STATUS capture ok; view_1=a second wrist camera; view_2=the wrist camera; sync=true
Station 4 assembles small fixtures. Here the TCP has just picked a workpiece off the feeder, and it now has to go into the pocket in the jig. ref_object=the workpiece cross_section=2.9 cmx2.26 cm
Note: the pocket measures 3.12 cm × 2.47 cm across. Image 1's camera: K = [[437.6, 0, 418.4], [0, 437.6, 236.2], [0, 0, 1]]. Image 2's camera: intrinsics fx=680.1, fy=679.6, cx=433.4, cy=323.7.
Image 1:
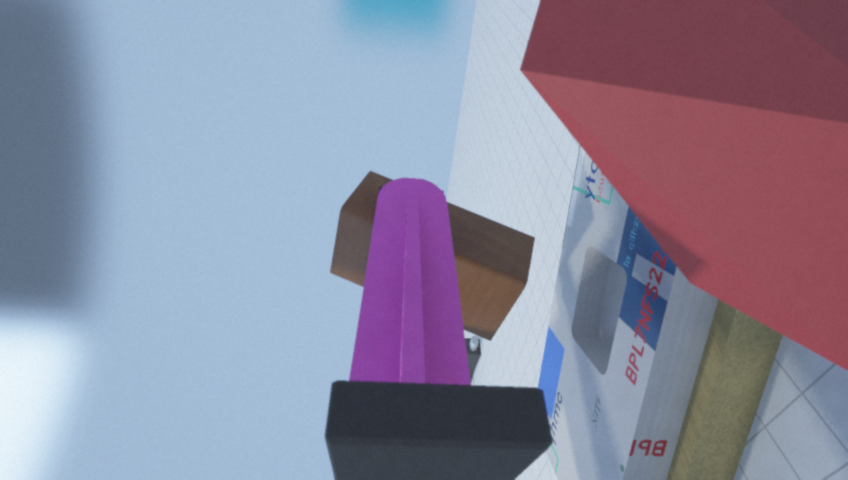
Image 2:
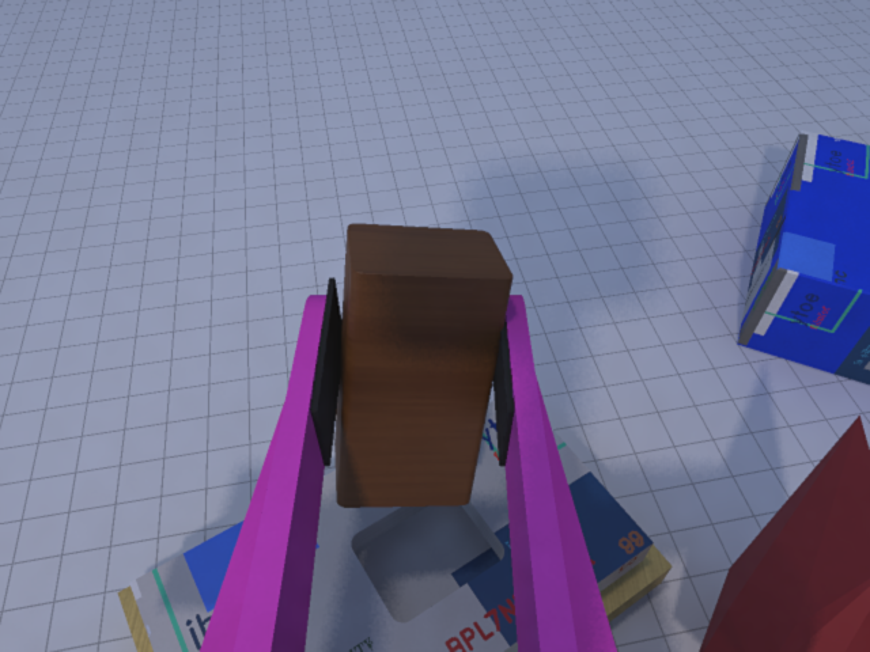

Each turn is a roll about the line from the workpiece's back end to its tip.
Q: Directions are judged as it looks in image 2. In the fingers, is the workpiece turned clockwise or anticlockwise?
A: anticlockwise

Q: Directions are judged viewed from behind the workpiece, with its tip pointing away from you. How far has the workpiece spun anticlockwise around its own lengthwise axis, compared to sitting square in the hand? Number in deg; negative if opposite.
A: 8
